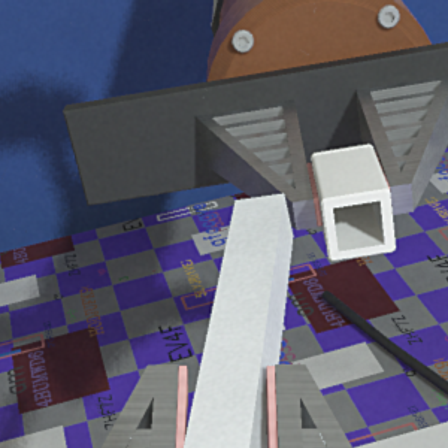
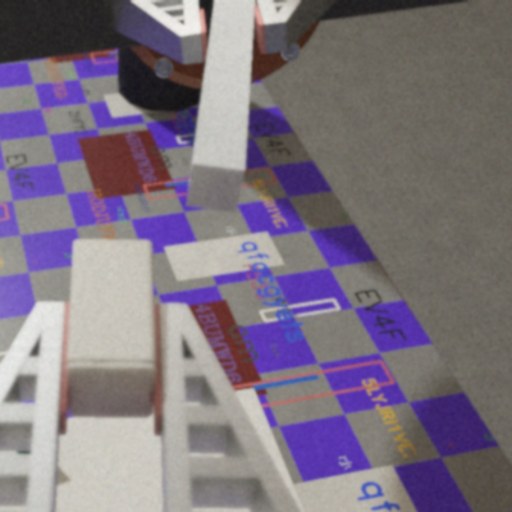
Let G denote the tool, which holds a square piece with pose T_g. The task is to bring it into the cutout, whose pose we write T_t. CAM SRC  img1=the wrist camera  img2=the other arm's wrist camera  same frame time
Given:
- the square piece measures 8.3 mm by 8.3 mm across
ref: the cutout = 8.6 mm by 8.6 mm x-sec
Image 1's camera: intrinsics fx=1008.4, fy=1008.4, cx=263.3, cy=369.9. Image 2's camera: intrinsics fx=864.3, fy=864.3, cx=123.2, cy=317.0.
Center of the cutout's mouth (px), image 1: [359, 226]
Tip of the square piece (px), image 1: [264, 218]
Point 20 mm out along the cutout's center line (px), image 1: [372, 274]
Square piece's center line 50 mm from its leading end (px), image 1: [233, 413]
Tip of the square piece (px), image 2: [214, 188]
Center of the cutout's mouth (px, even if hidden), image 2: [112, 265]
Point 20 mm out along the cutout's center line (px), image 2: [113, 182]
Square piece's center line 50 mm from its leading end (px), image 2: [228, 47]
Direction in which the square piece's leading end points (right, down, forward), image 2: [-0.13, 0.68, -0.72]
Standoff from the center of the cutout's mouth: 9 mm
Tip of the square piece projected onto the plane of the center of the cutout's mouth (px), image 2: [218, 229]
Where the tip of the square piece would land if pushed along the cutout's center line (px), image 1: [262, 197]
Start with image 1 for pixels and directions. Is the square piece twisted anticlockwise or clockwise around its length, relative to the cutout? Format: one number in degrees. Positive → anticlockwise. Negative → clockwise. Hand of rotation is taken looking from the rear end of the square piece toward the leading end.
3
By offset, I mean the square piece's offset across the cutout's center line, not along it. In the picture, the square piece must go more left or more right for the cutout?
More right
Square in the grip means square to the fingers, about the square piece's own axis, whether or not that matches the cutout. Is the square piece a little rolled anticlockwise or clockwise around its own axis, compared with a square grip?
Anticlockwise
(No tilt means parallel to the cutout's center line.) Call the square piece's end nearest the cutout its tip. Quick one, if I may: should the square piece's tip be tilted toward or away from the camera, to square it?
Away
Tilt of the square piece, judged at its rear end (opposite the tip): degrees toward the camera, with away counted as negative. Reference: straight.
-7°
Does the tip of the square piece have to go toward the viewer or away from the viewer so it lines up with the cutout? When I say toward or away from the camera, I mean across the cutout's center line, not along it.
Away
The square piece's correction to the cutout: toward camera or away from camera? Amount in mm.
Away from camera, 9 mm.
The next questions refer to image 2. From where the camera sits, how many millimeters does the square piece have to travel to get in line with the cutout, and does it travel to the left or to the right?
17 mm, to the left
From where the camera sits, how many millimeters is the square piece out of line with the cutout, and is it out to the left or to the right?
17 mm, to the right
